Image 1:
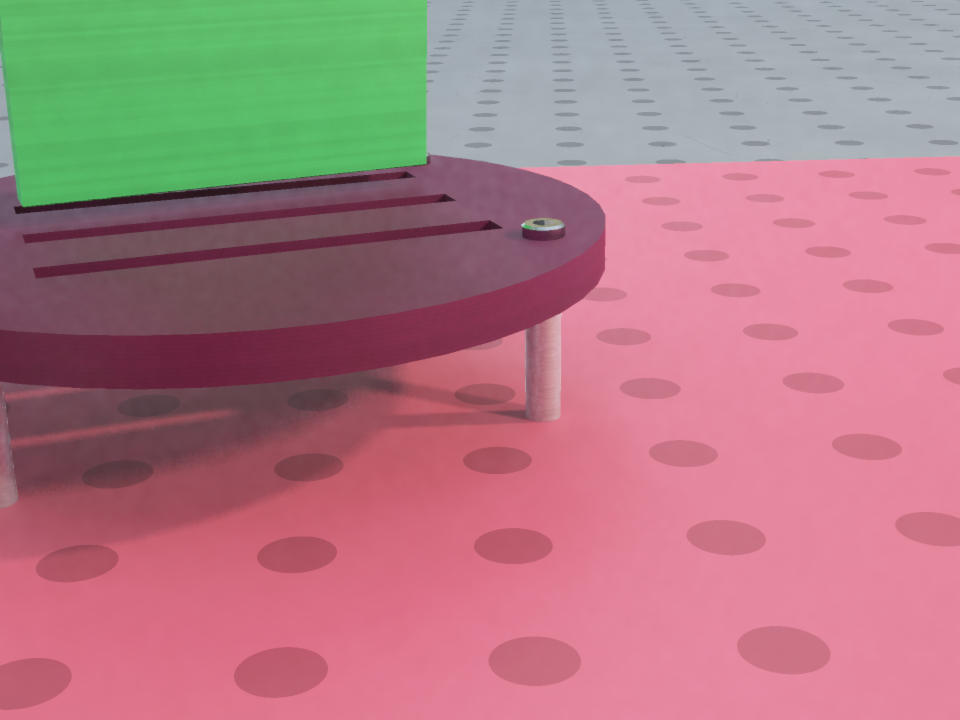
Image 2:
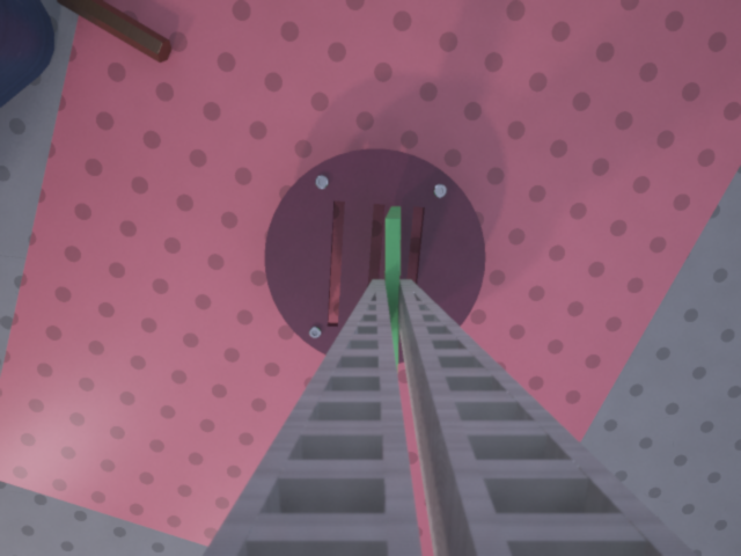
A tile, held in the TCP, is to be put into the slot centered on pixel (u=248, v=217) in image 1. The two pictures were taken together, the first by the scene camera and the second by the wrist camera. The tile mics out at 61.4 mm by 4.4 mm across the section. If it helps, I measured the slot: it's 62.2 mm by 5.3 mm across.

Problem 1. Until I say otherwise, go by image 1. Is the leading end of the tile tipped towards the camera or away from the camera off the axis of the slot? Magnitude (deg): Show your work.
If it were straight, the tile would be seen about 78° from end-on
It's seen about 74° from end-on
Its back end leans 78 - 74 = 4° towards the camera, so its leading end points away from the camera
=> 4° away
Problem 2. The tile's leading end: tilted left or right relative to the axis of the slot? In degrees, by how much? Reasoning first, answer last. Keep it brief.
Leading end at (232, 181)
20 mm back along its center line: (225, 46)
If it were straight, that would be at (222, 45)
The difference has a component of 2.8 px right
At about 7.01 px/mm, that's 2.8 / 7.01 = 0.4 mm
Its back end leans asin(0.4 / 20) = 1° that way, so its leading end points left
=> 1° left
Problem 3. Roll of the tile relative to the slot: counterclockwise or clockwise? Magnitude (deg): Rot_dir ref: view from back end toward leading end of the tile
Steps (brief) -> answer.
Across its leading end, its midline runs from (20, 203) to (420, 161)
Matched to the slot, that would run from (18, 199) to (425, 165)
So it's rolled about 4° counterclockwise
=> 4° counterclockwise
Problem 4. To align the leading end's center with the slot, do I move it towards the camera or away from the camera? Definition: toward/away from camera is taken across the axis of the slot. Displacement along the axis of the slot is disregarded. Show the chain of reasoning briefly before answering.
Leading end at (232, 181), slot at (248, 217)
Gap along the axis ≈ 3.3 mm
Pushed straight in, it lands at (233, 203)
Its miss has a component of 14.7 px away from the camera
Scale that way ≈ 1.51 px/mm
Offset = 14.7 / 1.51 = 9.7 mm
=> Towards
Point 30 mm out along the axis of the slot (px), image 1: (233, 3)
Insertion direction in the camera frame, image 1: [0.01, 0.94, 0.33]
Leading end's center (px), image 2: (395, 271)
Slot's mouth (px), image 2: (374, 268)
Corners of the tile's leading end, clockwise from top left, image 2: (391, 206), (400, 206), (398, 332), (389, 331)
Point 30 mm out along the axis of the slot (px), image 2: (375, 283)
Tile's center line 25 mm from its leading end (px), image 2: (394, 283)
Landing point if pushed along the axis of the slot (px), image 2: (394, 270)
